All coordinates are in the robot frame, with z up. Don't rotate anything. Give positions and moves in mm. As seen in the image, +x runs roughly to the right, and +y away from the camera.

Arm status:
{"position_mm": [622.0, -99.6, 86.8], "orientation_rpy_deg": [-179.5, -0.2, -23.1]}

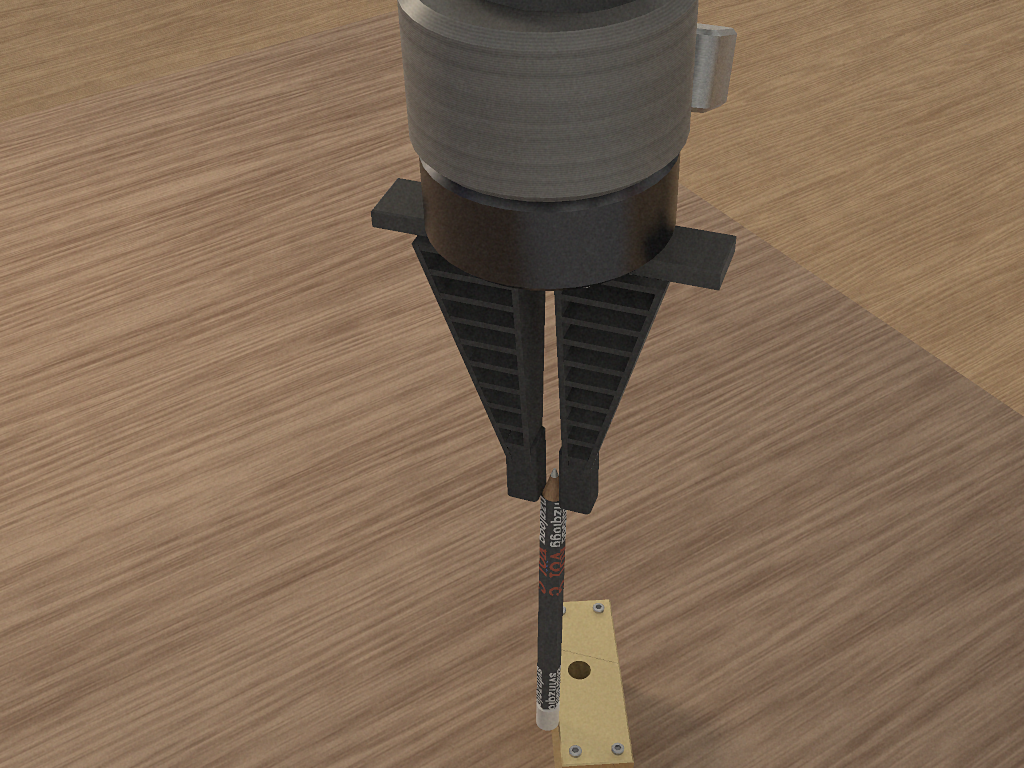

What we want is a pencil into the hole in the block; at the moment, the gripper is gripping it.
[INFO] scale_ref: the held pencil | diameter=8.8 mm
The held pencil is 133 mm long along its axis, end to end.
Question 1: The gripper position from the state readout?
[622.0, -99.6, 86.8]
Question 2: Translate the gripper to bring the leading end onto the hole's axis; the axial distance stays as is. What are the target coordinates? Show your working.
Now at [622.0, -99.6, 86.8]
Move by [14.7, 24.3, 0.0]
x: 622.0 + 14.7 = 636.7
y: -99.6 + 24.3 = -75.3
z: 86.8 + 0.0 = 86.8
=> [636.7, -75.3, 86.8]
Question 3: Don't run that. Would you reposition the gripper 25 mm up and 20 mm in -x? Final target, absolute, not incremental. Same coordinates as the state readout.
[602.0, -99.6, 111.8]
